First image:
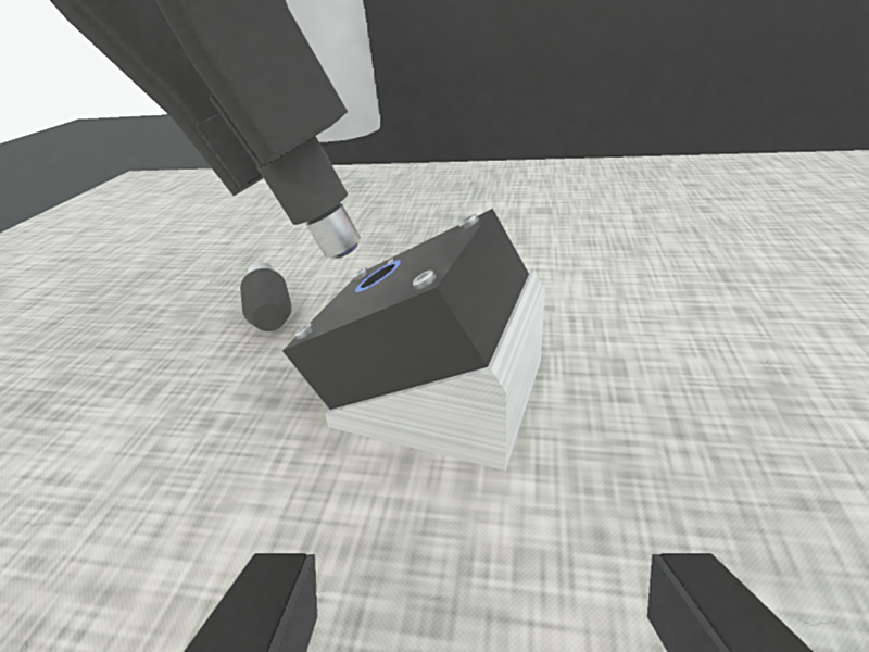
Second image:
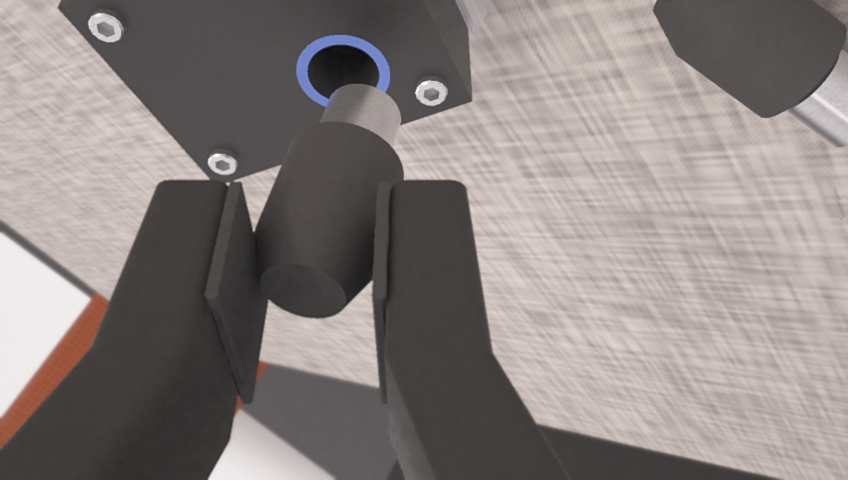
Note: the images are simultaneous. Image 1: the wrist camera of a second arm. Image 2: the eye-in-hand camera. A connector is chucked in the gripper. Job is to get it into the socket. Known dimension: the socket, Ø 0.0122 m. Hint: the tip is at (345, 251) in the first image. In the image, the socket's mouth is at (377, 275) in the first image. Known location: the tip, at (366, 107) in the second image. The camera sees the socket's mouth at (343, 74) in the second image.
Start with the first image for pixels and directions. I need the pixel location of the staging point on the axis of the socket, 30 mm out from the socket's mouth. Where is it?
(316, 185)
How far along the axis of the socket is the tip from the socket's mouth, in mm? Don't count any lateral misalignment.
10.7 mm
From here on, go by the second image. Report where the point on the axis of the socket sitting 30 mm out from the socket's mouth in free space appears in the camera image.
(329, 203)
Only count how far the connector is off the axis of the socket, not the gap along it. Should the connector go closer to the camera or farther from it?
Farther
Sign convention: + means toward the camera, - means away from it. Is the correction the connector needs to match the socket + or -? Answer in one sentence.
The correction is -.
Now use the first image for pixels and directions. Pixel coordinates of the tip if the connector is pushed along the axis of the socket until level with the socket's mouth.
(366, 281)
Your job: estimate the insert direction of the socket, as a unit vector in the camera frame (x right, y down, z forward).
[0.52, 0.79, 0.33]
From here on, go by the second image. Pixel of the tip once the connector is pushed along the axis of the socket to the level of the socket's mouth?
(369, 65)
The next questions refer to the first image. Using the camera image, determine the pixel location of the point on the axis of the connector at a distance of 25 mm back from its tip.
(298, 171)
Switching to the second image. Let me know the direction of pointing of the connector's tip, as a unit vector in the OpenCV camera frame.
[0.17, -0.74, 0.65]
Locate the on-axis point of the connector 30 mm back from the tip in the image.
(318, 248)
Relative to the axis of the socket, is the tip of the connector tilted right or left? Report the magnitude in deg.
right, 10 degrees
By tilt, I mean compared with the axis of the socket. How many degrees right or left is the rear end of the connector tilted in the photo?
10° left.
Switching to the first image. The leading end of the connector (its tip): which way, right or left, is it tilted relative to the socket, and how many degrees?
Left, 4°
